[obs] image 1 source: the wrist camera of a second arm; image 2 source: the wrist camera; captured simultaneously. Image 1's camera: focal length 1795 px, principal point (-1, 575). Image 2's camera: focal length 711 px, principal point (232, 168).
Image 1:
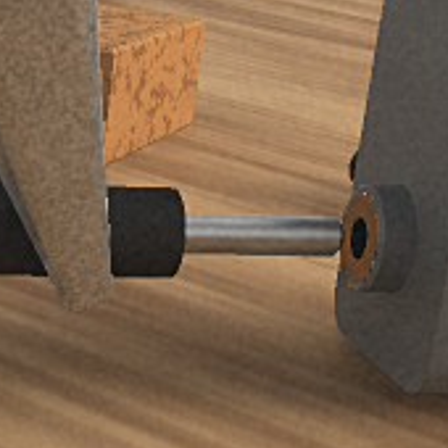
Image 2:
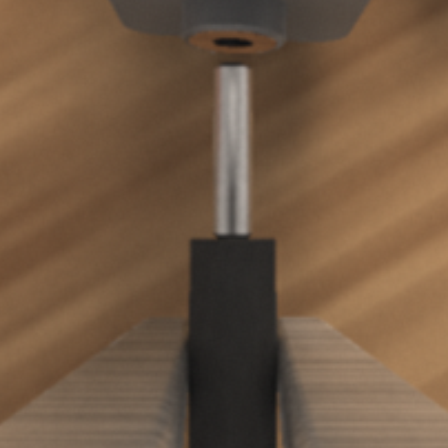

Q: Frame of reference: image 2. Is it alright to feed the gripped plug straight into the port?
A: Not yet. Tilt the gripped plug's tail end 3° to the left, pivoting on its tip. Then push it straight in.
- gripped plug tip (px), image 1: (338, 237)
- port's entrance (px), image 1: (359, 238)
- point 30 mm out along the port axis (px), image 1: (74, 228)
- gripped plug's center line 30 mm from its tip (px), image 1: (54, 230)
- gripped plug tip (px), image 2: (232, 64)
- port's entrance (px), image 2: (232, 42)
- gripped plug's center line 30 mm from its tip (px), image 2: (232, 359)
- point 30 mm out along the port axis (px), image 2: (218, 335)
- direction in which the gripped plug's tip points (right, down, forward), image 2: [0.00, -1.00, 0.08]
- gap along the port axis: 2 mm
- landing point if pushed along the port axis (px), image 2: (233, 42)
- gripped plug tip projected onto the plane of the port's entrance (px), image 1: (359, 237)
